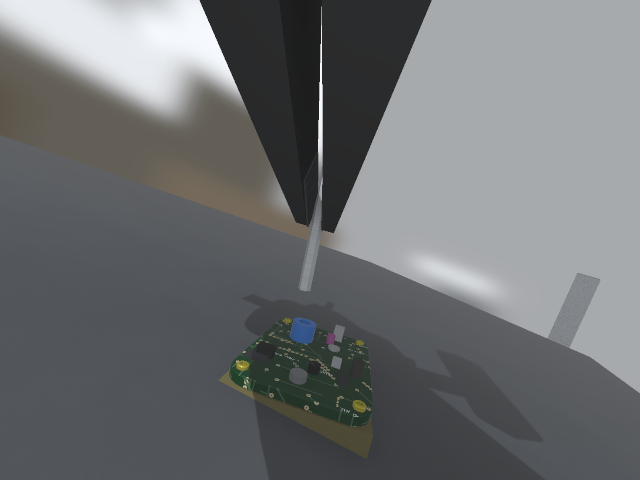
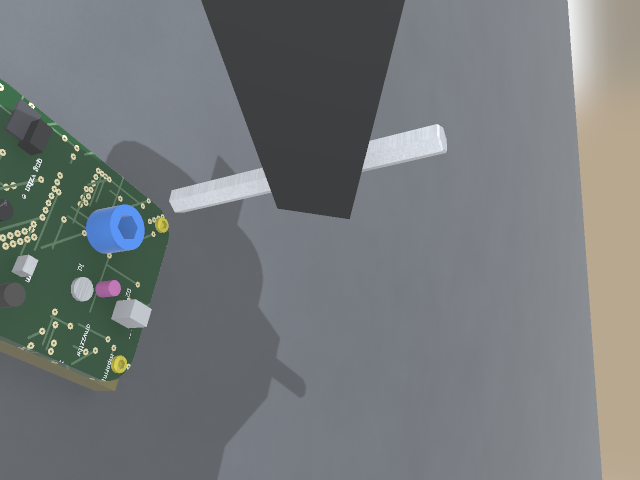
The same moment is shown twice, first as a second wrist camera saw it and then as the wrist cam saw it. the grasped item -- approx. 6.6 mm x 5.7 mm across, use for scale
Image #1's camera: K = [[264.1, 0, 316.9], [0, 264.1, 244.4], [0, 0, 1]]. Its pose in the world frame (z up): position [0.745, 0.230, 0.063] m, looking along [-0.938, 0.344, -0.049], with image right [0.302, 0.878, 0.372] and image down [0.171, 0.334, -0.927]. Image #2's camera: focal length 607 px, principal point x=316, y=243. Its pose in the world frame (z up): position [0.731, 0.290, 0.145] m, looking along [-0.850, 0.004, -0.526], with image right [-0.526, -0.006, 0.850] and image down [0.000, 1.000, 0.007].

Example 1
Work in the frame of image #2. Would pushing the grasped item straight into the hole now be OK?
No. Swing the grasped item's back end 2.2° down in the image, pivoting on its tip. Move the grasped item 4 mm down in the image and 2 mm towards the camera. Then guide it straight in.
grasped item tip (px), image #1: x=304, y=290
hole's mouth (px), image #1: x=305, y=322
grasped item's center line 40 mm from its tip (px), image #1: x=318, y=215
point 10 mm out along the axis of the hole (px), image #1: x=309, y=304
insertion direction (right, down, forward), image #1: [-0.24, 0.97, 0.03]
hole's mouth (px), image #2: x=127, y=227
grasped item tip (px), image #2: x=176, y=201
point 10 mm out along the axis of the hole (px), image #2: x=155, y=222
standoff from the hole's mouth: 17 mm
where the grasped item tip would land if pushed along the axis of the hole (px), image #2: x=129, y=210
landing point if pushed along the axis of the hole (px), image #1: x=296, y=320
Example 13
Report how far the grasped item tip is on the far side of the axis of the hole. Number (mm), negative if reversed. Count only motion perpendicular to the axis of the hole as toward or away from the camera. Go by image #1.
-1
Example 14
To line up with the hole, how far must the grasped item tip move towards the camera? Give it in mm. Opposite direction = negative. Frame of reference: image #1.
-1
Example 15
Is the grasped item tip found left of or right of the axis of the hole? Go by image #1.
left
